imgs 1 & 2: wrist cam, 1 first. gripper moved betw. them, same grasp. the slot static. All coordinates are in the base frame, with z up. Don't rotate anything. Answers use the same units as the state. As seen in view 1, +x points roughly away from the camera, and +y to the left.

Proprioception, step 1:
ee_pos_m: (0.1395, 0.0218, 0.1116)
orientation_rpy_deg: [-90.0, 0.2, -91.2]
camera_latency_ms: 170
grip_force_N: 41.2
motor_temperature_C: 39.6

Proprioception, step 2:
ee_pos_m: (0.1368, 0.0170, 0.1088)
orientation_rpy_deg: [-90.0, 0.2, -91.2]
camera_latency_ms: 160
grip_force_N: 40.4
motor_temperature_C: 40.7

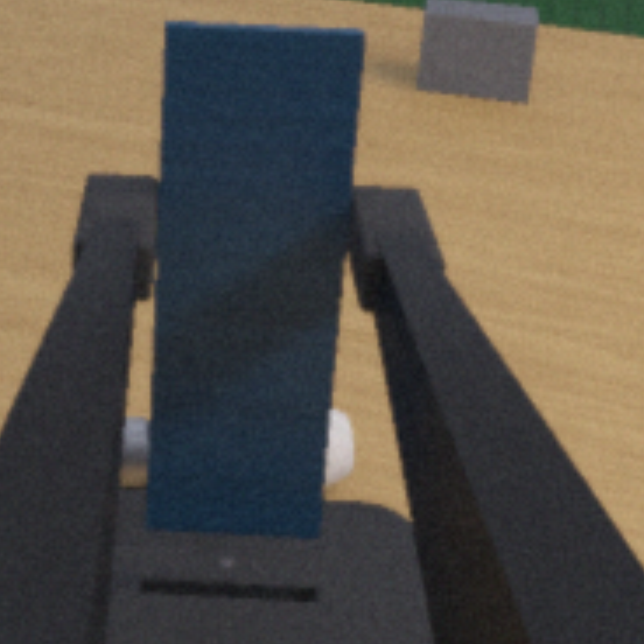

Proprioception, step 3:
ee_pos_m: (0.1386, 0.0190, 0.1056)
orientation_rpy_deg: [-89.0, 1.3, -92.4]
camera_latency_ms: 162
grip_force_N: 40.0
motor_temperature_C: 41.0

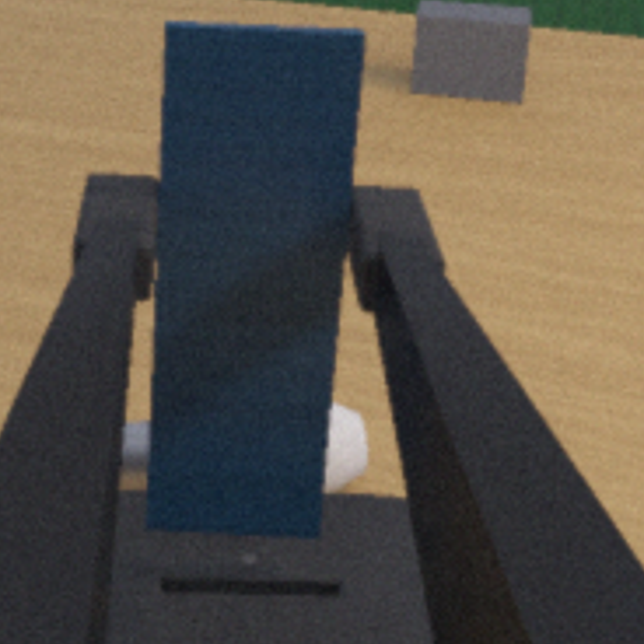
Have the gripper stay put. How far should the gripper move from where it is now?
(0.0000, 0.0000, 0.0000)
